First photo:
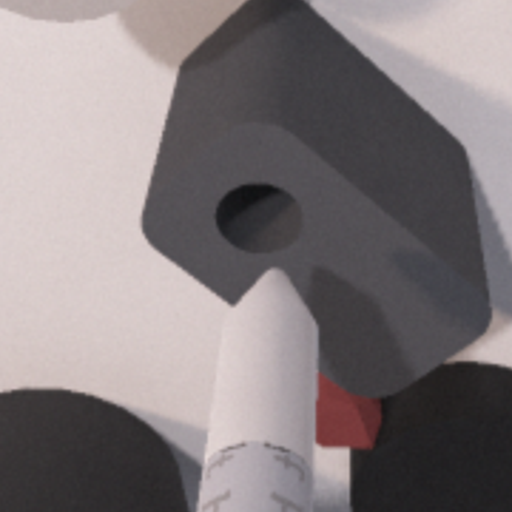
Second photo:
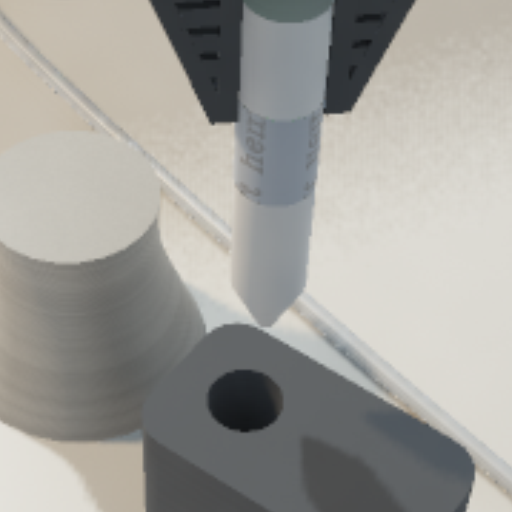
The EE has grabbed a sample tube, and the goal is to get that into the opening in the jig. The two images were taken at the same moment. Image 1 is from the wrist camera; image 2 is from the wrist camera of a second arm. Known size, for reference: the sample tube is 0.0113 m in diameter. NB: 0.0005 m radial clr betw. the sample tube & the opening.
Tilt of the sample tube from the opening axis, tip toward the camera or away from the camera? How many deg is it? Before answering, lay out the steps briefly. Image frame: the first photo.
If it were straight, the sample tube would be seen about 40° from end-on
It's seen about 40° from end-on
Its back end leans 40 - 40 = 0°
So: 0°
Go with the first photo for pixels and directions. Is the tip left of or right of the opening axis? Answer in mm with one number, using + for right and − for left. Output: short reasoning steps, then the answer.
Tip at (275, 277), opening at (259, 219)
Gap along the axis ≈ 16.1 mm
Pushed straight in, it lands at (281, 201)
Its miss has a component of 20.5 px right
Scale that way ≈ 7.27 px/mm
Offset = 20.5 / 7.27 = 2.8 mm
So: 2.8
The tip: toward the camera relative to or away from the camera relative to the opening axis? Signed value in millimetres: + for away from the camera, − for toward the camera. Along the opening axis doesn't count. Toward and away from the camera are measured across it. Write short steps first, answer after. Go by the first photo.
The first photo: tip at (275, 277), opening at (259, 219)
The second photo: tip at (265, 320), opening at (245, 400)
Let g be the gap along the axis, d the offset away from the first photo's camera, and s the offset to the right in the first photo
s ≈ 2.8 mm
In the first photo it looks 7.0 mm out along the axis: 0.61 g + 0.8 d - 0.01 s = 7.0
In the second photo it looks 12.4 mm out along the axis: 0.58 g - 0.81 d + 0.09 s = 12.4
Solving: g = 16.1 mm, d = -3.5 mm
So: -3.5
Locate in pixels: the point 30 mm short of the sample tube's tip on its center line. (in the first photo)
(259, 465)
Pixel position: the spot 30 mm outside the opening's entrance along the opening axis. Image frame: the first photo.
(242, 374)
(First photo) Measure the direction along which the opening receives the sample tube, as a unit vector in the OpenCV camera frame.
[0.06, -0.56, 0.83]
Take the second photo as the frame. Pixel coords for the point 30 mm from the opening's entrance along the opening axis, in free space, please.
(251, 280)
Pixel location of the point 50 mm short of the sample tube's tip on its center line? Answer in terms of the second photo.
(281, 77)
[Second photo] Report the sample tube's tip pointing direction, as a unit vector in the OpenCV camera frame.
[-0.05, 0.60, 0.80]
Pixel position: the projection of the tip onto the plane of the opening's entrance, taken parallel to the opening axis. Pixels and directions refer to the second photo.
(261, 382)
